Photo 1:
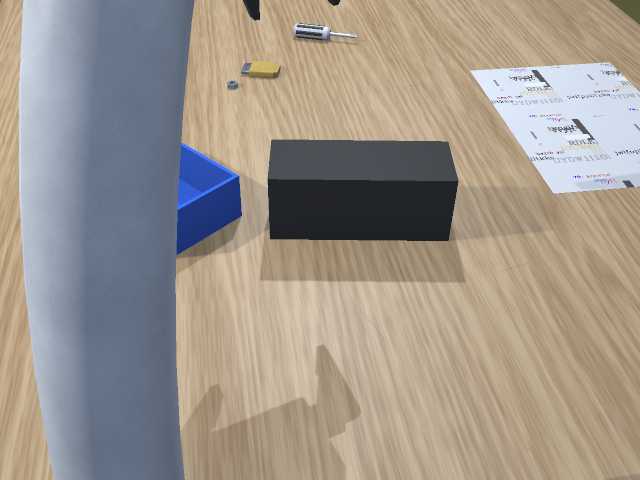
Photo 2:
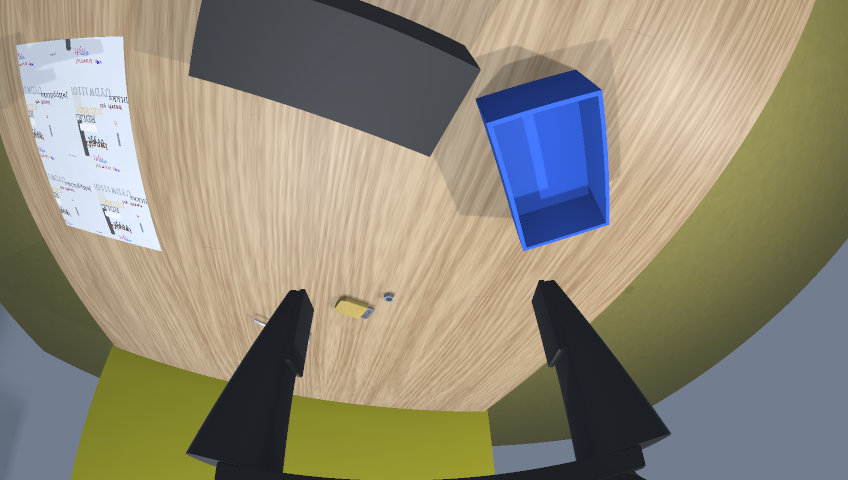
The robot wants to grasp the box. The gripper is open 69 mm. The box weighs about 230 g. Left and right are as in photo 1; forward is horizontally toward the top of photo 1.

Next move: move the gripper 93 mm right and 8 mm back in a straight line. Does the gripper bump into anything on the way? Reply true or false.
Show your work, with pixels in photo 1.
Path of the gripper's tip: (294, 10) to (404, 16)
Height above the table: 221 mm to 221 mm
Nothing is in the way.
Answer: false
